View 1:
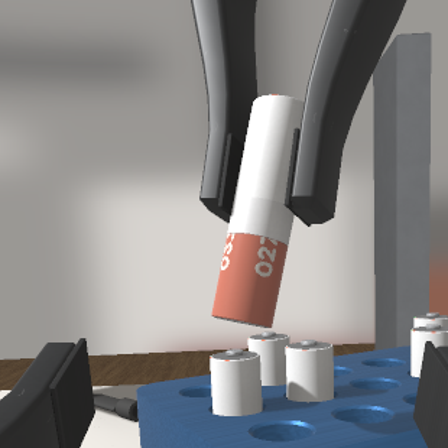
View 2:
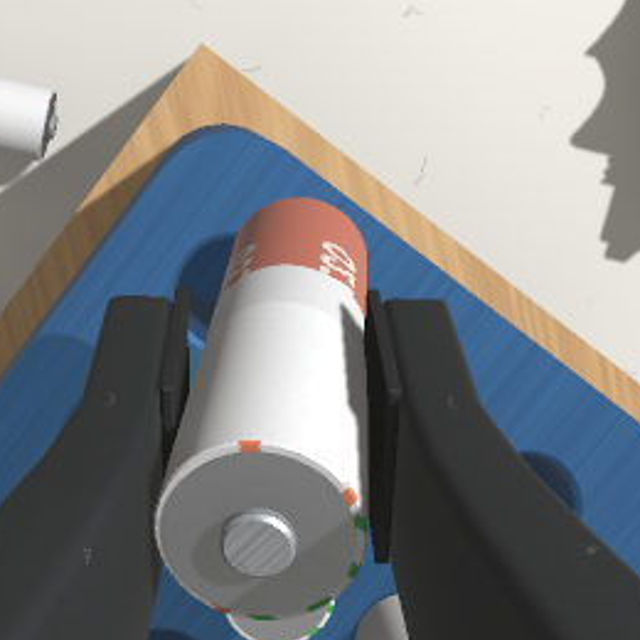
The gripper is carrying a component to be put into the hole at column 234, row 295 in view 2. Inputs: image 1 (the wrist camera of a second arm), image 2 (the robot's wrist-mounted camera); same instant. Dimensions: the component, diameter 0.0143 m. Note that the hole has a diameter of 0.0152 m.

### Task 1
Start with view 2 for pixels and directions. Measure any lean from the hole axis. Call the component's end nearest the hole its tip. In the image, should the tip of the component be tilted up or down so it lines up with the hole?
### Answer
down

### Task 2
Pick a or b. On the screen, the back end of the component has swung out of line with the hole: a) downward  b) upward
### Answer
a

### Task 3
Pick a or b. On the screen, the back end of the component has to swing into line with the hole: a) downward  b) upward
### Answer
b

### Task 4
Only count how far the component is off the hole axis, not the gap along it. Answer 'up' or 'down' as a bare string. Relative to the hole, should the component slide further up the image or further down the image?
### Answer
down

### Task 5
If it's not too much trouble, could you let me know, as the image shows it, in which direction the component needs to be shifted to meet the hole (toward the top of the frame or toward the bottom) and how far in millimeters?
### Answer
Toward the bottom of the frame, 8.7 mm

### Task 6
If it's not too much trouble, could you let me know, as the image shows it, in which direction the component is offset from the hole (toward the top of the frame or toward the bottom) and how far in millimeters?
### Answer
Toward the top of the frame, 8.7 mm

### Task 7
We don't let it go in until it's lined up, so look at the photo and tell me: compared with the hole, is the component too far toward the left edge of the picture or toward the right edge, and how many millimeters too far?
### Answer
Toward the right edge, 5.5 mm

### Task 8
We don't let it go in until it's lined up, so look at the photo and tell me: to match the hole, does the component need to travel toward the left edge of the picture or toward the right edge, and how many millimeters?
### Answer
Toward the left edge, 5.5 mm

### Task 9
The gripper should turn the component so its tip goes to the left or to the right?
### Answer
So the tip goes to the left.

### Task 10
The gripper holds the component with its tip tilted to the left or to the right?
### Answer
The tip is tilted to the right.

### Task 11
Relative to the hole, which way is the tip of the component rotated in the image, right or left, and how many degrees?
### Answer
Right, 9 degrees
